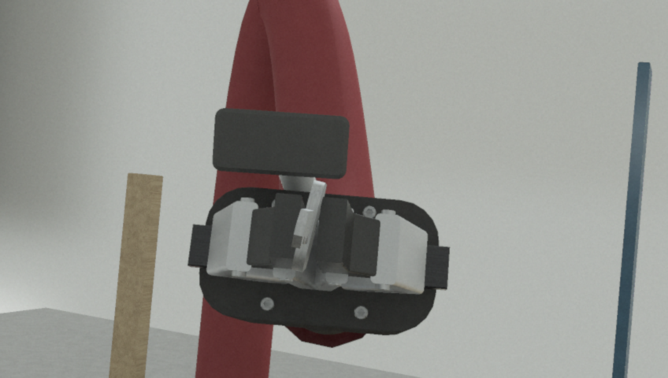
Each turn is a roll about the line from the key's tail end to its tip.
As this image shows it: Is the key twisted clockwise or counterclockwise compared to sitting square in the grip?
Clockwise

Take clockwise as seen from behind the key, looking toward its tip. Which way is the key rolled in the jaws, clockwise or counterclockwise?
Counterclockwise

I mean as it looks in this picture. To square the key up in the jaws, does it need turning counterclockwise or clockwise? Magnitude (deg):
Counterclockwise, 9°

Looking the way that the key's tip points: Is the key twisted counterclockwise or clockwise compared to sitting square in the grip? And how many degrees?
Counterclockwise, 9°
